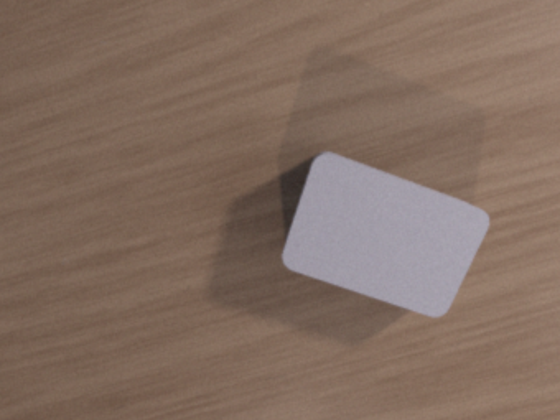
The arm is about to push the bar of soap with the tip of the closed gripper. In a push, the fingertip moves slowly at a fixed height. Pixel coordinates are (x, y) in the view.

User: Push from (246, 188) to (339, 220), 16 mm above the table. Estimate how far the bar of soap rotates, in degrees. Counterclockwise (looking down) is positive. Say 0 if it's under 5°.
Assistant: 0
